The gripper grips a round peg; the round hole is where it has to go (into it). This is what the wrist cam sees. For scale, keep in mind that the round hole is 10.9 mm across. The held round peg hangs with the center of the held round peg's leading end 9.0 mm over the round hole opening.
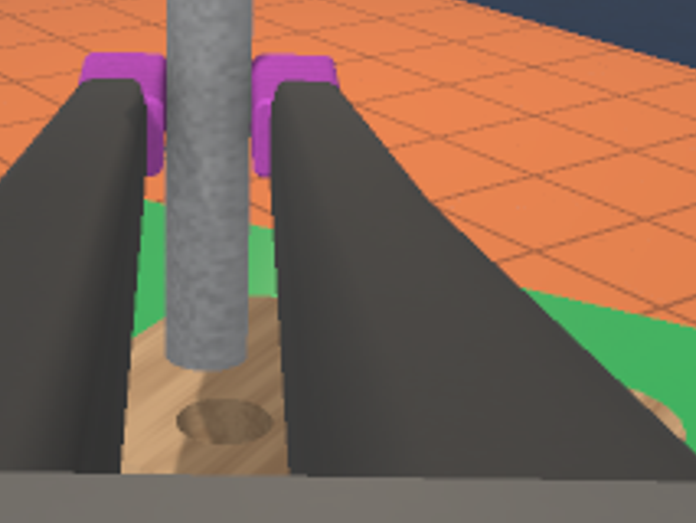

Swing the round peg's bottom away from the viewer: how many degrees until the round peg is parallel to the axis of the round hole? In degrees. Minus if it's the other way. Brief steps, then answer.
Bottom at (205, 354)
30 mm back along its center line: (208, 90)
If it were straight, that would be at (208, 94)
The difference has a component of 3.5 px away from the viewer
At about 2.74 px/mm, that's 3.5 / 2.74 = 1.3 mm
Its rear end leans asin(1.3 / 30) = 2° that way, so its bottom points toward the viewer
=> 2
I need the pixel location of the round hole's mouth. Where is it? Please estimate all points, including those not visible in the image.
(224, 421)
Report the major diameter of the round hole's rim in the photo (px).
96 px
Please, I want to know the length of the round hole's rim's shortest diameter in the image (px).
47 px
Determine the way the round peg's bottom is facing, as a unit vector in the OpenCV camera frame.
[-0.01, 0.98, 0.20]
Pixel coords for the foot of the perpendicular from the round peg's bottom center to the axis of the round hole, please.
(225, 347)
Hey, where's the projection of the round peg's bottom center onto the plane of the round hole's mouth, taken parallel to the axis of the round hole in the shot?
(205, 428)
